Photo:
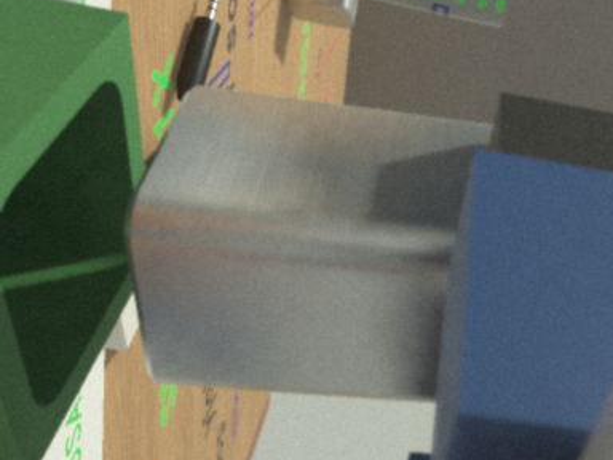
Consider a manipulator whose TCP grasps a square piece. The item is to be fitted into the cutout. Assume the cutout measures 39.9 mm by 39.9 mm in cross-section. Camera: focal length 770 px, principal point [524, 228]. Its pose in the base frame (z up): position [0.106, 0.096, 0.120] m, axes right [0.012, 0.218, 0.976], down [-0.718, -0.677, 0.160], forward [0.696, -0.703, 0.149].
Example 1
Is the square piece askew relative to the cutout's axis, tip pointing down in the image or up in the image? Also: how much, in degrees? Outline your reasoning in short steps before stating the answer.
Tip at [171, 231]
30 mm back along its center line: [361, 250]
If it were straight, that would be at [360, 260]
The difference has a component of 9.5 px up in the image
At about 6.02 px/mm, that's 9.5 / 6.02 = 1.6 mm
Its rear end leans asin(1.6 / 30) = 3° that way, so its tip points down in the image
So: down, 3°
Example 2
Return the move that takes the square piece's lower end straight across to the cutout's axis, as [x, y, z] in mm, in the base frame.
[-5.1, 0.7, 0.0]
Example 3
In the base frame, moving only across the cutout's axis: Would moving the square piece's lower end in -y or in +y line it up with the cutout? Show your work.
Move down in the image ≈ 3.5 mm, along [-0.77, -0.64, 0.00]
Move away from the camera ≈ -3.8 mm, along [0.64, -0.77, 0.00]
y: 3.5 × -0.64 + -3.8 × -0.77 = 0.7 mm
So: +y
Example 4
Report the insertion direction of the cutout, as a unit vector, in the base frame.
[0.00, 0.00, -1.00]
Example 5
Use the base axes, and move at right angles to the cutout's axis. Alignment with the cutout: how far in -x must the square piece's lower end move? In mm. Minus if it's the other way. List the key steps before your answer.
Move down in the image ≈ 3.5 mm, along [-0.77, -0.64, 0.00]
Move away from the camera ≈ -3.8 mm, along [0.64, -0.77, 0.00]
x: 3.5 × -0.77 + -3.8 × 0.64 = -5.1 mm
So: 5.1
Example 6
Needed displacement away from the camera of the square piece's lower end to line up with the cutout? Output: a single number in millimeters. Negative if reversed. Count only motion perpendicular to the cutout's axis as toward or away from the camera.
-3.8
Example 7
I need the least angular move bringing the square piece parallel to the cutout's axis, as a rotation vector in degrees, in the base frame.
[1, -3, 0]
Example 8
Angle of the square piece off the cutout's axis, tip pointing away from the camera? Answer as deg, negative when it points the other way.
-1
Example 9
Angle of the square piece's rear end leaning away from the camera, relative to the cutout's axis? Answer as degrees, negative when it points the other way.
1
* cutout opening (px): [80, 240]
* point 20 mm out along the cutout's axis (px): [216, 260]
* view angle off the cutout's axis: 69°
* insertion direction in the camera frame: [-0.98, -0.16, -0.15]
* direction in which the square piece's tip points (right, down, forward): [-0.98, -0.11, -0.17]
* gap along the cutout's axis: 11.6 mm
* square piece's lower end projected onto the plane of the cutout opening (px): [94, 219]
